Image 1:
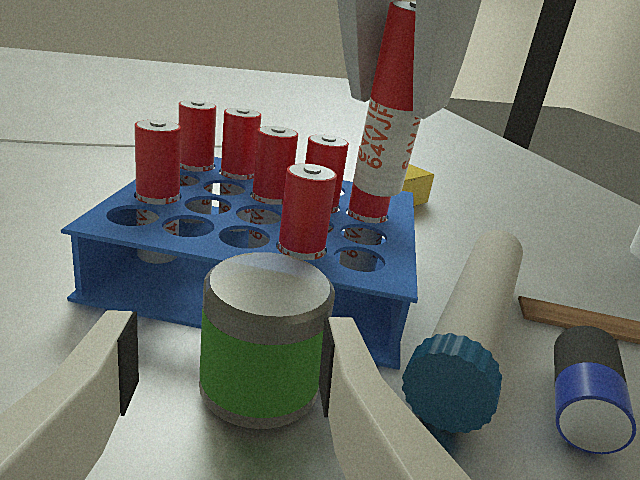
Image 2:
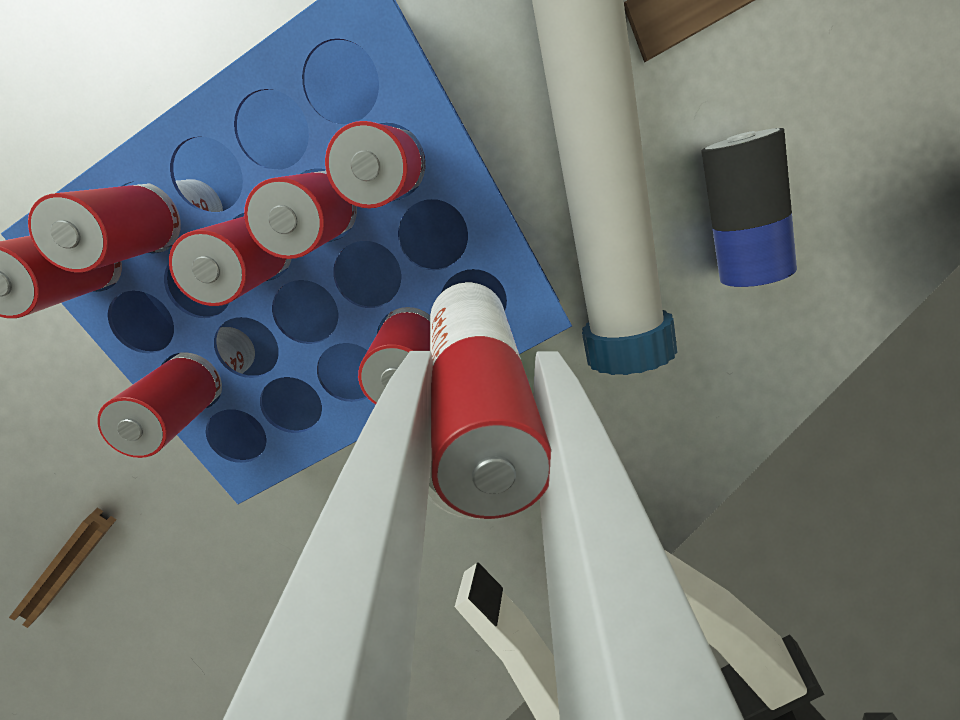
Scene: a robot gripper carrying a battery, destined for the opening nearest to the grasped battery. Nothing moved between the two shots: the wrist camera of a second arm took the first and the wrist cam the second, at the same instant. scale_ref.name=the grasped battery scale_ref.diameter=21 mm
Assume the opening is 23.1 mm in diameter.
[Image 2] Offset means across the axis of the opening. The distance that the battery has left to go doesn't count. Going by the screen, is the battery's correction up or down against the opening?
The correction is down on the screen.
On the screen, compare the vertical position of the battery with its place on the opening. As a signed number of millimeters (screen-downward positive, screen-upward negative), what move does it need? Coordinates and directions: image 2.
+4.7 mm
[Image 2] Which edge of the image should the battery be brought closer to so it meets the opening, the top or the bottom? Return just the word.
bottom
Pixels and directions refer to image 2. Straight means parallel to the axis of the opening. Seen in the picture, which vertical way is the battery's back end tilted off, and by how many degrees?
Down, 5°
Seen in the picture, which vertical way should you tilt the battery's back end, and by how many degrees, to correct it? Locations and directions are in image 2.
Up, 5°
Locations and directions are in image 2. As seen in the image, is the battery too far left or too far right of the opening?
Too far left
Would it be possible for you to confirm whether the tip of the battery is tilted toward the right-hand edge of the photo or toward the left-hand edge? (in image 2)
It is tilted toward the left-hand edge.
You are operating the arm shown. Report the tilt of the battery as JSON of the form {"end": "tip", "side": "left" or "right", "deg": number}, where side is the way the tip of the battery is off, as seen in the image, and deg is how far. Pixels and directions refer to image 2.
{"end": "tip", "side": "left", "deg": 5}
